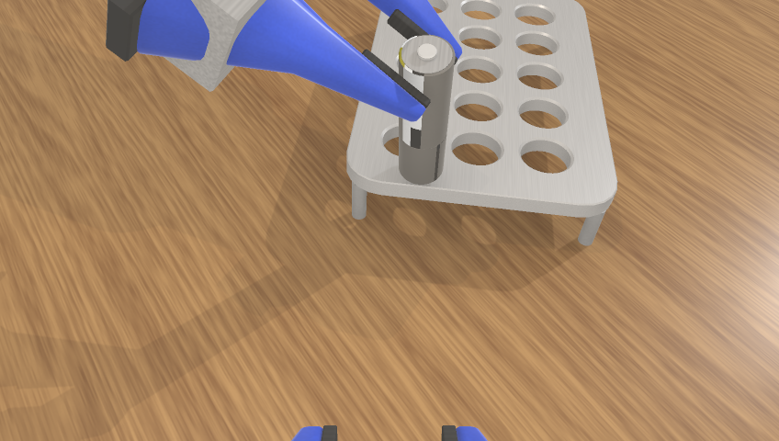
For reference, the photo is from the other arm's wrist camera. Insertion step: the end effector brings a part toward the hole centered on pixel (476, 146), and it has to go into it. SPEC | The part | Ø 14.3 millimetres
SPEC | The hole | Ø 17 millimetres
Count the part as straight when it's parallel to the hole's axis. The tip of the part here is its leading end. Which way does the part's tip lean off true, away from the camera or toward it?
Away
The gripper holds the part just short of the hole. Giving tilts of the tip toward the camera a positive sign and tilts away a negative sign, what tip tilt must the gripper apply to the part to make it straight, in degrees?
+14°
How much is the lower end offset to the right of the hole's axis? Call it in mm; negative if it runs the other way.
-17
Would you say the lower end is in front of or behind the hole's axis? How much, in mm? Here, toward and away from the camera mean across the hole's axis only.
17 mm in front
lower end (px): (420, 166)
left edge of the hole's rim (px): (451, 143)
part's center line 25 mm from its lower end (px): (423, 116)
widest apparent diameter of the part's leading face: 45 px
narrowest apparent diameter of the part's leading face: 37 px
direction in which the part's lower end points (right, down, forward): [0.01, 0.49, 0.87]
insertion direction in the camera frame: [-0.05, 0.68, 0.73]
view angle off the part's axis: 34°
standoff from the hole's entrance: 3 mm
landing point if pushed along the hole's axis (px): (420, 172)
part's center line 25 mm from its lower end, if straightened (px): (428, 102)
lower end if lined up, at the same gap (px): (477, 140)
